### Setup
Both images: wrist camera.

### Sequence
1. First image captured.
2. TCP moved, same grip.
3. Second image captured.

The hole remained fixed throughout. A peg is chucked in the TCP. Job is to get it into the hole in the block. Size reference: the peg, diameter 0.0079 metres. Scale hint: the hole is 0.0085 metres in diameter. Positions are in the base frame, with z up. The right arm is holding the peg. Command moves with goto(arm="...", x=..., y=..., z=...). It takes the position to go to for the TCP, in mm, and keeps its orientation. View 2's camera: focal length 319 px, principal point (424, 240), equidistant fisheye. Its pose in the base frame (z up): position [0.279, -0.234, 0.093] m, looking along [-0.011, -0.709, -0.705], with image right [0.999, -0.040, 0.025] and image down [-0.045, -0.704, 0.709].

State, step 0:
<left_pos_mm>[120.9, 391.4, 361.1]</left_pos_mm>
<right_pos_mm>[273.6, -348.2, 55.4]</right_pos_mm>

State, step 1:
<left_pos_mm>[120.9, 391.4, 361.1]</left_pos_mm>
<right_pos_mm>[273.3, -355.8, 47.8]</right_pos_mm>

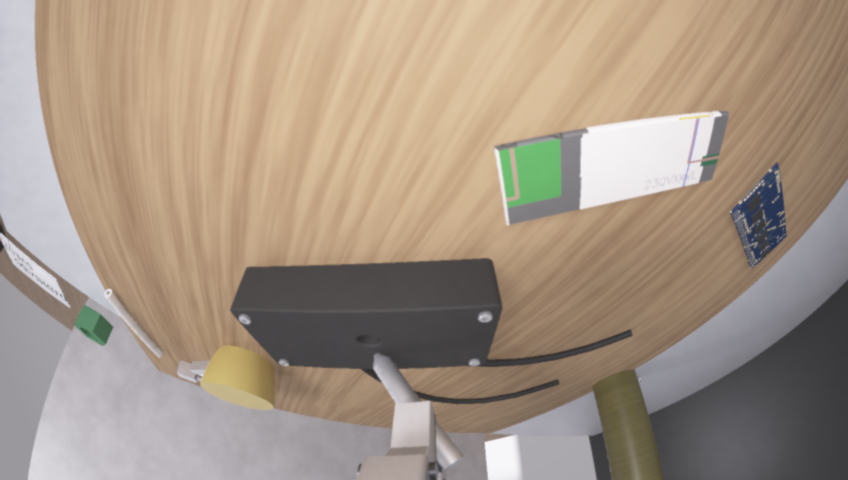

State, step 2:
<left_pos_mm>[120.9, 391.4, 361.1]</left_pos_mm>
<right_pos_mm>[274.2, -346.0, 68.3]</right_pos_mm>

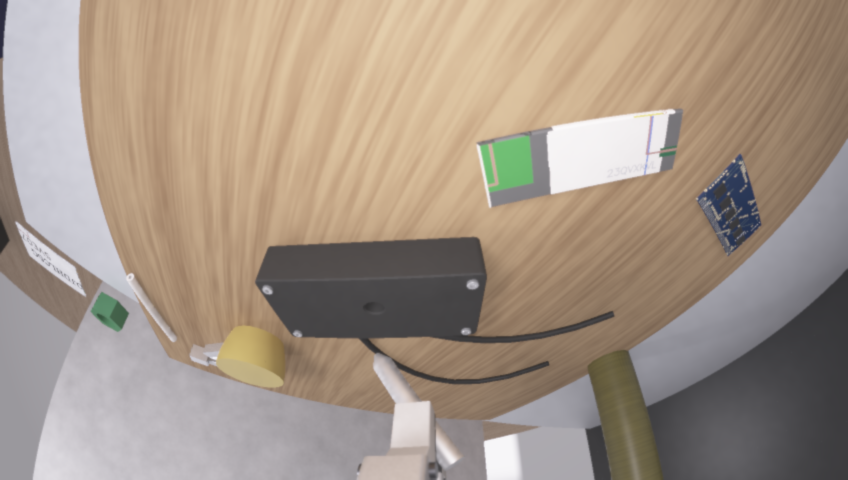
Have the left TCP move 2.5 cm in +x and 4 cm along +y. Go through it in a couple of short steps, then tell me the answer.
Now at [120.9, 391.4, 361.1]
Move by [25.0, 40.0, 0.0]
x: 120.9 + 25.0 = 145.9
y: 391.4 + 40.0 = 431.4
z: 361.1 + 0.0 = 361.1
Answer: goto(arm="left", x=145.9, y=431.4, z=361.1)

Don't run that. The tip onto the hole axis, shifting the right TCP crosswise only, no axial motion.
goto(arm="right", x=272.1, y=-345.1, z=68.3)
